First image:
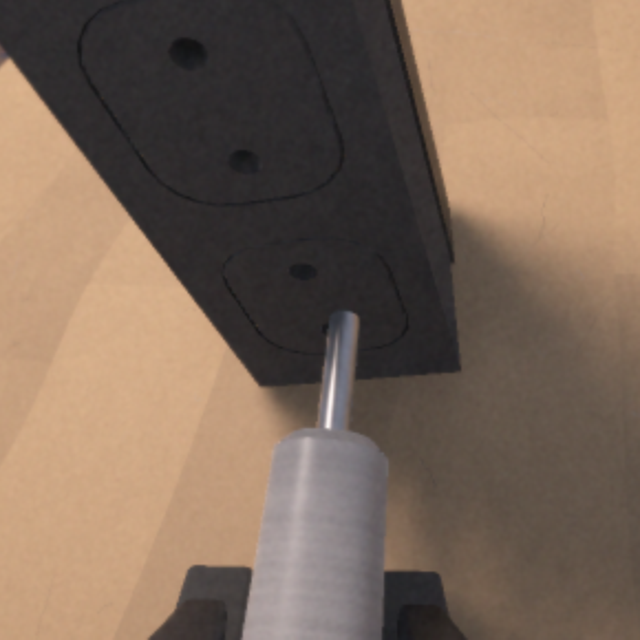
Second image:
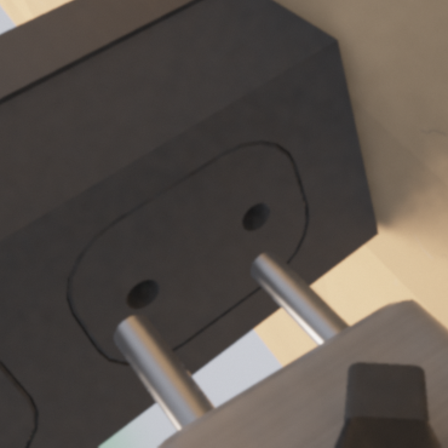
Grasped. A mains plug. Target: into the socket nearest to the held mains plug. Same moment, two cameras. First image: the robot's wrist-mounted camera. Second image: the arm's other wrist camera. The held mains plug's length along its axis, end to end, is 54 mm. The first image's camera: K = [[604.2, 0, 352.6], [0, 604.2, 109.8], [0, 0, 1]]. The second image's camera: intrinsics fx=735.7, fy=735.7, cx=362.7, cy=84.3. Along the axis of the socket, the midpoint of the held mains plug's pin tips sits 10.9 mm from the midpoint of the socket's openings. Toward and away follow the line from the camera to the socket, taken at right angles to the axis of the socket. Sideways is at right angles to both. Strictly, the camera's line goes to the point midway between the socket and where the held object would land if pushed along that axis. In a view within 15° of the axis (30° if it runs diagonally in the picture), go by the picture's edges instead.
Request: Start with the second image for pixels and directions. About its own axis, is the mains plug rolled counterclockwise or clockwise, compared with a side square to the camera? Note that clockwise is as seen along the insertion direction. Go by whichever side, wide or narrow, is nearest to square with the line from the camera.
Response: clockwise
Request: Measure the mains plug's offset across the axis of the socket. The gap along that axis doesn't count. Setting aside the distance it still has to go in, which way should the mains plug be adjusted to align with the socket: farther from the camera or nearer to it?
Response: Farther
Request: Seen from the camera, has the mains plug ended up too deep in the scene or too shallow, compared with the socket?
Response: Too shallow
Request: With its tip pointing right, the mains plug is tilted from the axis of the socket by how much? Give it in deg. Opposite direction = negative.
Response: -1
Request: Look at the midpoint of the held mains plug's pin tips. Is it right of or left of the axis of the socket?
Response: left
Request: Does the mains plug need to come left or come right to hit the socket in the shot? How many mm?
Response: Right, 3 mm
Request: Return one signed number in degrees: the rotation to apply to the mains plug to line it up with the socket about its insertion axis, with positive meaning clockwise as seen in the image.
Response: -17
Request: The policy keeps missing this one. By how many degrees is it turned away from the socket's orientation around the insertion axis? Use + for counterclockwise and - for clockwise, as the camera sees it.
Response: -17°
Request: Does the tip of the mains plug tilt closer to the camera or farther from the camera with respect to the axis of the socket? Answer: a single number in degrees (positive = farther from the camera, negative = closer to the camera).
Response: -3
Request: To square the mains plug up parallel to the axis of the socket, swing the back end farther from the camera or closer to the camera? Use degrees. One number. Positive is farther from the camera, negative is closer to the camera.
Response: -3
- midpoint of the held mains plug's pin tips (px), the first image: [342, 345]
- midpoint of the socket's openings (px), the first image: [318, 302]
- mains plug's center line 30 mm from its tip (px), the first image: [318, 582]
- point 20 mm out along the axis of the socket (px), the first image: [307, 419]
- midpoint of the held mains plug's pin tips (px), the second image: [199, 292]
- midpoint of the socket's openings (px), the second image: [201, 254]
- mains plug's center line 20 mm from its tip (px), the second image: [295, 403]
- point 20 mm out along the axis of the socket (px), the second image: [278, 343]
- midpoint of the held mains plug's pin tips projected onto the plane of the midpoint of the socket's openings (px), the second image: [161, 244]
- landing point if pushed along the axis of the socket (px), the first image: [346, 284]
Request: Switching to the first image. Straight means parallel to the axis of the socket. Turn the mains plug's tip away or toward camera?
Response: away
